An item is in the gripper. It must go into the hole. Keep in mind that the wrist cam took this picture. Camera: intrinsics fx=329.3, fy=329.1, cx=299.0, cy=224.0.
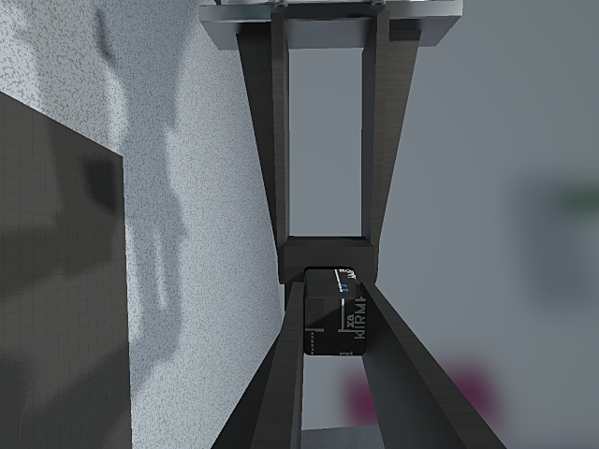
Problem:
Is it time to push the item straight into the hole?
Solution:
Yes. It's lined up and straight, so slide it straight in.

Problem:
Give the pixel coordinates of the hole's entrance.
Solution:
[328, 290]

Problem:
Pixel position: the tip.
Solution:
[329, 292]

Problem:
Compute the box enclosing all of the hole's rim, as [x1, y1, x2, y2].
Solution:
[303, 266, 354, 314]

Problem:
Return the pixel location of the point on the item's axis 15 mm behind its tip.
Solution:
[331, 309]

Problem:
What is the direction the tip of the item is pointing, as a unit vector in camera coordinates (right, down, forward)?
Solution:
[0.03, -0.14, 0.99]

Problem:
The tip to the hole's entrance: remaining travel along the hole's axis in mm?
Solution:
2 mm

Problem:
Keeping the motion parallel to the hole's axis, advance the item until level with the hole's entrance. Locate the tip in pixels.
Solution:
[328, 290]

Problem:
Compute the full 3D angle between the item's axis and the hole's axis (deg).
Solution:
0
